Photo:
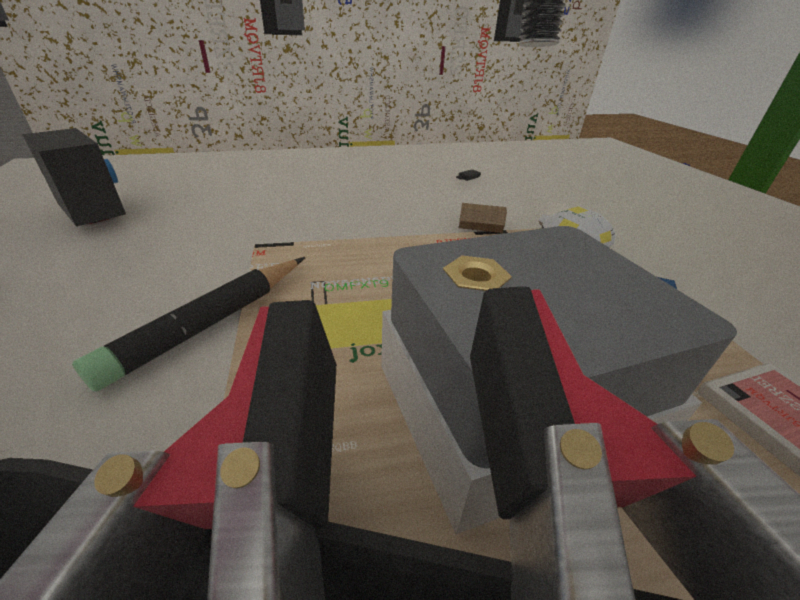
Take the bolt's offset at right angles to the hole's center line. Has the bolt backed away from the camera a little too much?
No
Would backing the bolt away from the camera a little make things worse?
No
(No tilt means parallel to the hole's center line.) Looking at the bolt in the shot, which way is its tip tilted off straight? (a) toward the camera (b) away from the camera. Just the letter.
a
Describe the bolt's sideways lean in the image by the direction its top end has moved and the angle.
Left, 4.3°
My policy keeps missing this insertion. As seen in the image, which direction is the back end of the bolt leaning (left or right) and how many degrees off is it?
Left, 4.3 degrees
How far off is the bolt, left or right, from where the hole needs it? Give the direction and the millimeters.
4.2 mm right
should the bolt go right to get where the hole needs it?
no
